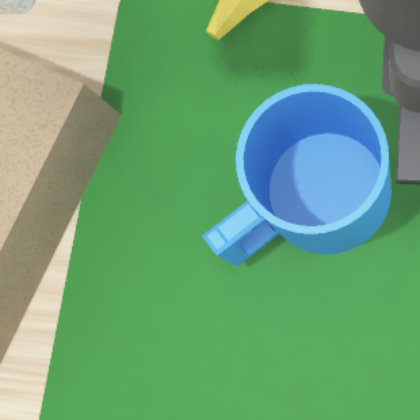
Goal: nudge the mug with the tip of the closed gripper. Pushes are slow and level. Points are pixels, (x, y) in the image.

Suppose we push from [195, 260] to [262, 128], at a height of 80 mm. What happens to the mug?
It slides, and turns clockwise by about 35° (seen from above).

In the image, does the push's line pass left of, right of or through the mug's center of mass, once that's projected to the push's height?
Left of it

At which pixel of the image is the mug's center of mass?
[312, 185]

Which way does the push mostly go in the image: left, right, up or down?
up
